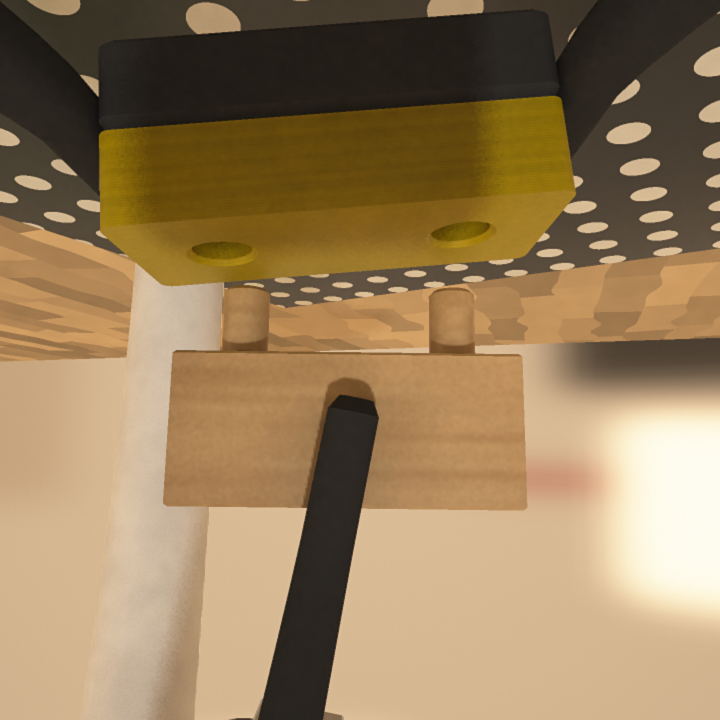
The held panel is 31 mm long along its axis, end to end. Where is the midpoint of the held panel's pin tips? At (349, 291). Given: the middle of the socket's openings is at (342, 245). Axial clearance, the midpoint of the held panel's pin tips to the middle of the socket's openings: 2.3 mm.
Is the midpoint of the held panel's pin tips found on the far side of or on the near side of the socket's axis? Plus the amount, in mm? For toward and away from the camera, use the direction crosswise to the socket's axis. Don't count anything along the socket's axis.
Far side, 13.5 mm
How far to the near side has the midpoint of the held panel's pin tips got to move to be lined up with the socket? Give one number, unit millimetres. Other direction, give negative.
13.5
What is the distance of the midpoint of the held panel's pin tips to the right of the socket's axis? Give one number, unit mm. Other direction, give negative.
0.5
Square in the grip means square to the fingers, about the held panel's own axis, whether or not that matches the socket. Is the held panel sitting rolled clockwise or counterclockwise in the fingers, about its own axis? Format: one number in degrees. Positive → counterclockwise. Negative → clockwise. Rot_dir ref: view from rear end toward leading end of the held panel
0
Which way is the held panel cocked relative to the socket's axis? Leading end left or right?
Right
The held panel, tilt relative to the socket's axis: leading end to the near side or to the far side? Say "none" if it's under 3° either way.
none
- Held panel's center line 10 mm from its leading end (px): (348, 356)
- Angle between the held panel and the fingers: 11°
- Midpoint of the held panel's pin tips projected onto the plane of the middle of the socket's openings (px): (348, 276)
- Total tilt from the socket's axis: 6°
